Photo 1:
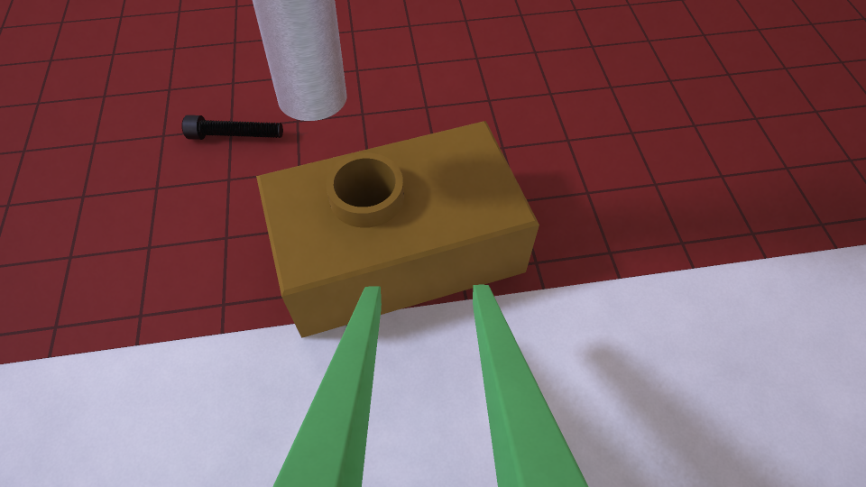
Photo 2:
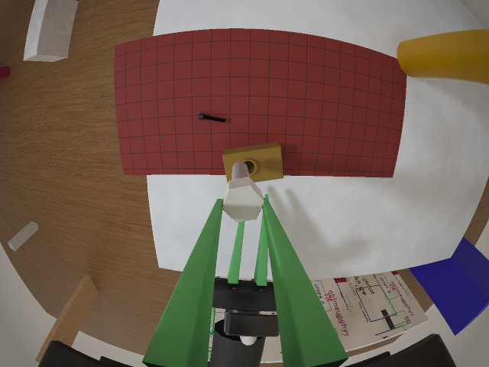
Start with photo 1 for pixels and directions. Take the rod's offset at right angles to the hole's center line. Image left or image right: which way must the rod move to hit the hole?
Image right

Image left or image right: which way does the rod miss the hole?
Image left

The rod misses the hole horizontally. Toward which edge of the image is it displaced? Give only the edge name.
left

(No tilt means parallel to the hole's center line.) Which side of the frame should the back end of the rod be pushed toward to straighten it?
Left

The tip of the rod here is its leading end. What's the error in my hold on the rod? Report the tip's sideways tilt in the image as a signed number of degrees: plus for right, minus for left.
-2°

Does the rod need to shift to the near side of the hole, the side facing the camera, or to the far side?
near

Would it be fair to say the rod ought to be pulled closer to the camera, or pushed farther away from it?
pulled

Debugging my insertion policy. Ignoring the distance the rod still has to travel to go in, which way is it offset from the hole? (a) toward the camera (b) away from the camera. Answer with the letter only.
b

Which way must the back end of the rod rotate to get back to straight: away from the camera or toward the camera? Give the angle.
Toward the camera, 4°

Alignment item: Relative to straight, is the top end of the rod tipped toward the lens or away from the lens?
The top end is tipped 4° away from the lens.

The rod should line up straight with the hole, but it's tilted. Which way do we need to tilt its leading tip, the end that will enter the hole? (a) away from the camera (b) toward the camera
a
